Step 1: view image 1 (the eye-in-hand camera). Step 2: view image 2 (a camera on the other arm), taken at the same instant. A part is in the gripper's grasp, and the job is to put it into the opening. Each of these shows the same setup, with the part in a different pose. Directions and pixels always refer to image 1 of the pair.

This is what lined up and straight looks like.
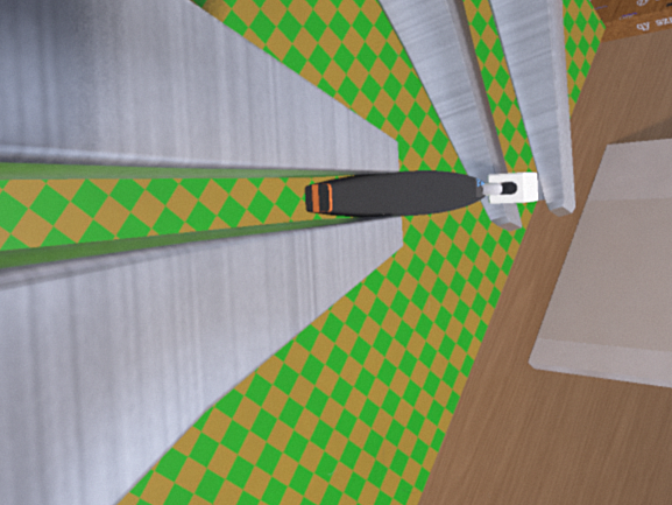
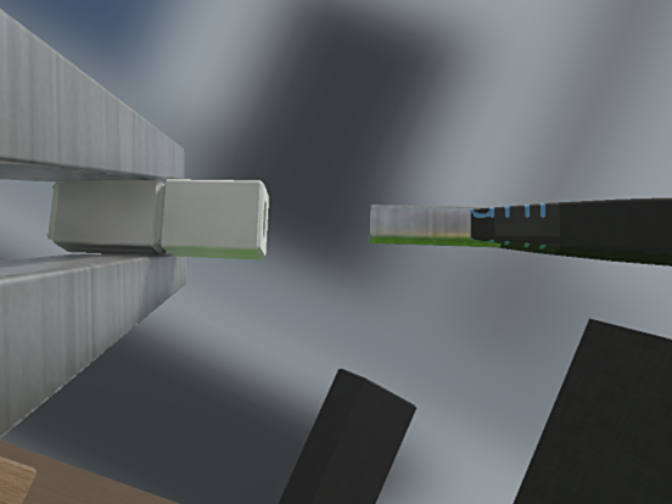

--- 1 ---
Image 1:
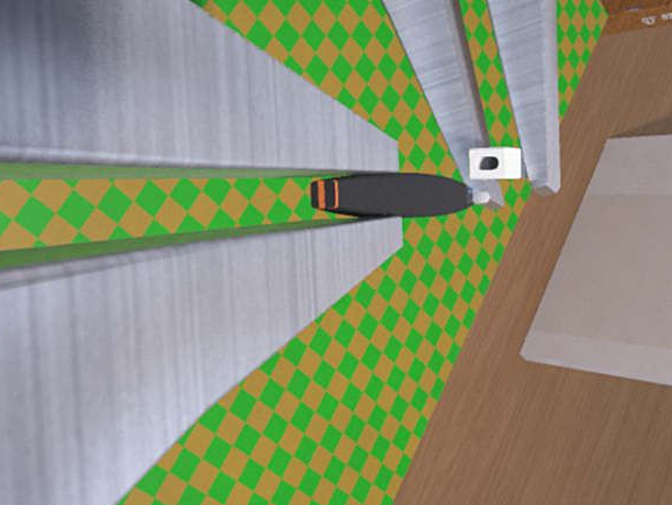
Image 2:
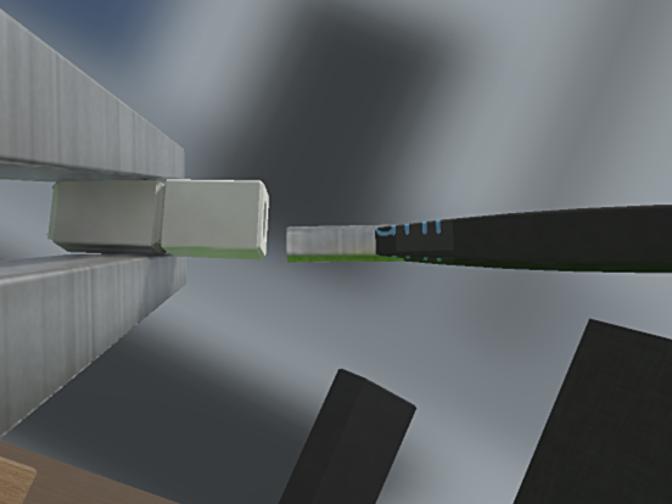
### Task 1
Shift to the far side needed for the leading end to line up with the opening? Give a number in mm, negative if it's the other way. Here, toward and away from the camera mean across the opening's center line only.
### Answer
-1
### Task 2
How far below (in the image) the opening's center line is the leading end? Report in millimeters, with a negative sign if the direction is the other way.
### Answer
7
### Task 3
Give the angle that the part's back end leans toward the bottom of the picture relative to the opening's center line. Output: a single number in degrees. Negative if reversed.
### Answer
-2
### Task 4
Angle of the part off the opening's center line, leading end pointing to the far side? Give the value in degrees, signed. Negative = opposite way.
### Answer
3
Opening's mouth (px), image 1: (487, 163)
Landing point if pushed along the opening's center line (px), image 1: (481, 197)
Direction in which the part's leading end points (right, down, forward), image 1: [0.42, -0.01, 0.91]

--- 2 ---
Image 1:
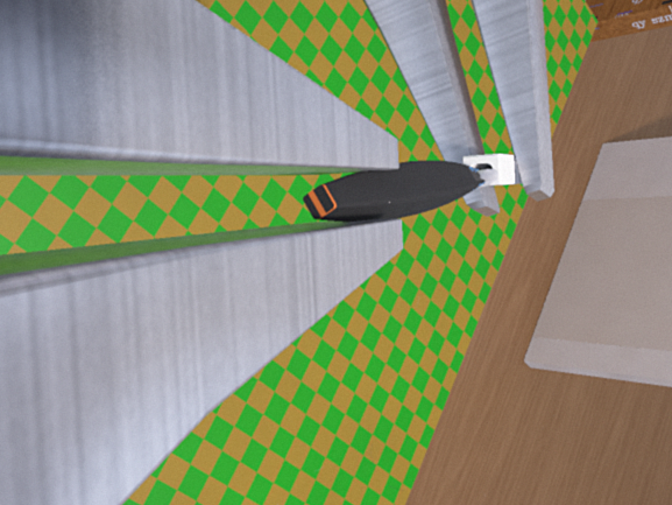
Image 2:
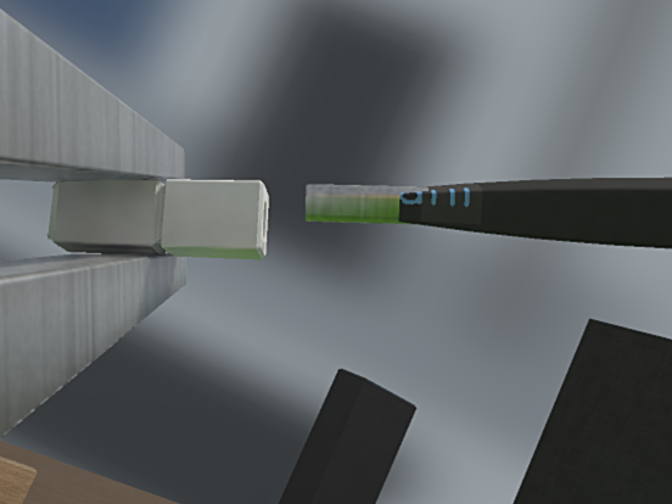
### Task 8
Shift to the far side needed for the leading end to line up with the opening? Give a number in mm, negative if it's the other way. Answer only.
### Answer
3
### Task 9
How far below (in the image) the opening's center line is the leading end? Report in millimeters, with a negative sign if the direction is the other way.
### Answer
1
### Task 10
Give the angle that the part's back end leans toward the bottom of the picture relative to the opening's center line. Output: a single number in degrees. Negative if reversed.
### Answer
2
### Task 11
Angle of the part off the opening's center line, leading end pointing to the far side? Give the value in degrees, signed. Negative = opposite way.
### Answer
0
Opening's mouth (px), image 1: (481, 170)
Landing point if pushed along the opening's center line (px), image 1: (494, 177)
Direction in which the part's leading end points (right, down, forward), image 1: [0.45, -0.08, 0.89]

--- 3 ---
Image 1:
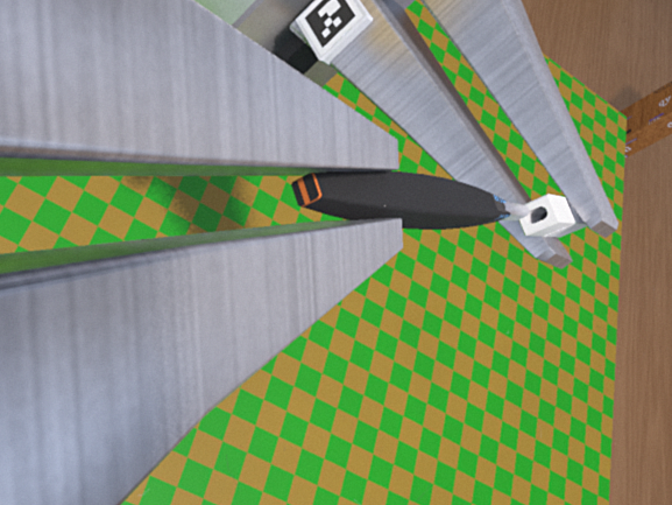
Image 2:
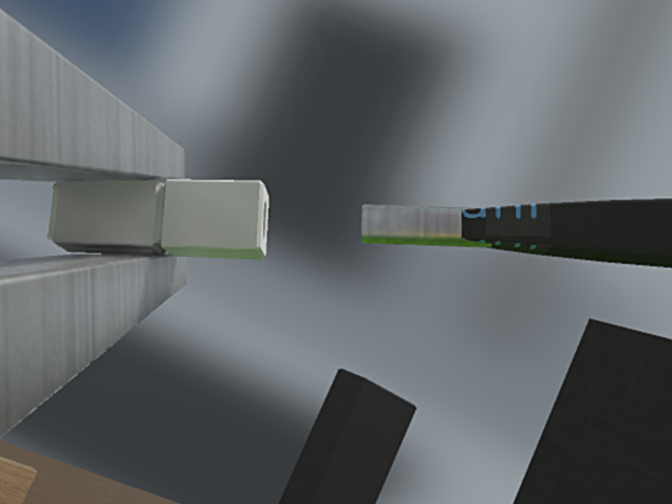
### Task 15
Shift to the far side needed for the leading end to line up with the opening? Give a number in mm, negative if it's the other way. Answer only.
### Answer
0
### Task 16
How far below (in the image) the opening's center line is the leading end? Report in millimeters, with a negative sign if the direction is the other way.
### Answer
0
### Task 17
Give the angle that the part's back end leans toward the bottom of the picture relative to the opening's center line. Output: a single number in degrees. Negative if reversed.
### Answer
0
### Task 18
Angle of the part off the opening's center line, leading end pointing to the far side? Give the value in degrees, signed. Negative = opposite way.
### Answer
0
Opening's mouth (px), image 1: (536, 215)
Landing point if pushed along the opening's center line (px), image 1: (536, 214)
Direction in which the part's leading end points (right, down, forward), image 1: [0.54, 0.03, 0.84]

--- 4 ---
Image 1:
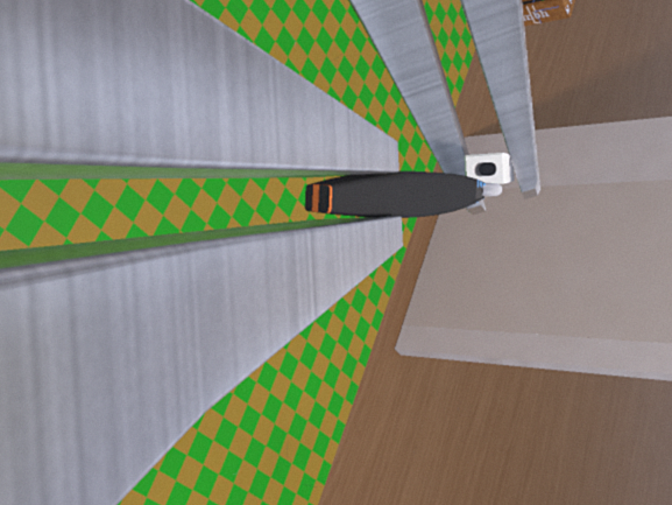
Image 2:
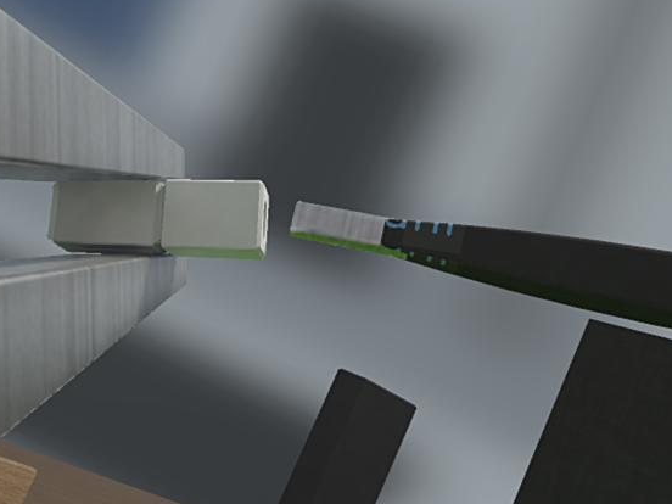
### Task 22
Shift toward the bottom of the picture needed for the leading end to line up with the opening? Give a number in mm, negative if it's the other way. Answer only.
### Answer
-4
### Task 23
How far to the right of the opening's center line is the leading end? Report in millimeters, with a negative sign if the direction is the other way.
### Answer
2
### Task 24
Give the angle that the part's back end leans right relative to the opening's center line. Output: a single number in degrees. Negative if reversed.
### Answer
-10
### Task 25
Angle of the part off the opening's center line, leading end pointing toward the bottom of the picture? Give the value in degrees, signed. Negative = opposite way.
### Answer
1
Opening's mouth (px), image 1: (484, 169)
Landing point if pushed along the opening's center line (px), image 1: (492, 188)
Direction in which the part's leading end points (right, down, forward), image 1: [0.46, -0.04, 0.89]

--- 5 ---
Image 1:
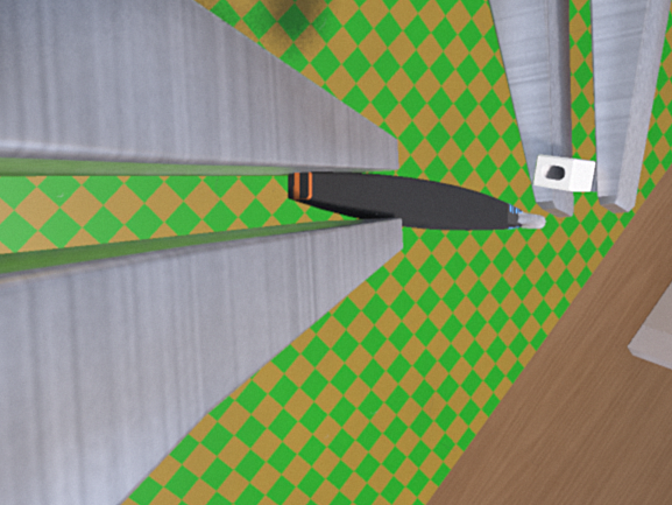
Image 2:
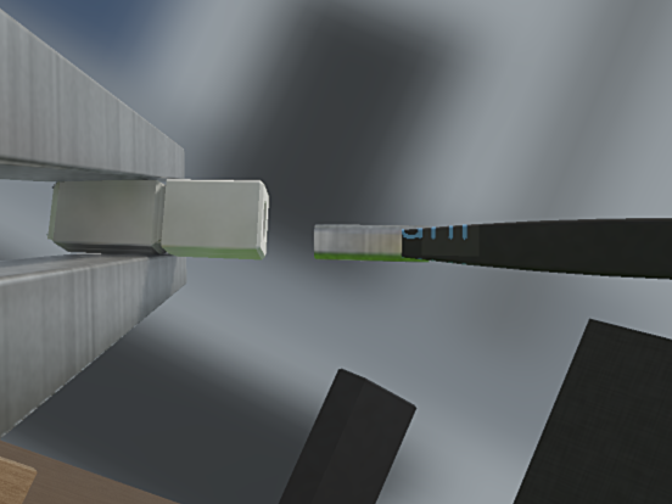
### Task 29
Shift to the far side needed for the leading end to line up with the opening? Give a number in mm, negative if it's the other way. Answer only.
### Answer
-2
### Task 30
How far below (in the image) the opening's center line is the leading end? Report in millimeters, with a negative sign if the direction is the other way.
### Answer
9
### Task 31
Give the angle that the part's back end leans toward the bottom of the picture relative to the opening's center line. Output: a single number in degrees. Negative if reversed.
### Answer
-5
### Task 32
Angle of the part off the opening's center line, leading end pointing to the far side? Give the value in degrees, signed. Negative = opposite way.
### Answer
1
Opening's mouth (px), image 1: (553, 172)
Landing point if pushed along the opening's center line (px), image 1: (544, 221)
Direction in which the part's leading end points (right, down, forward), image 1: [0.59, 0.06, 0.81]
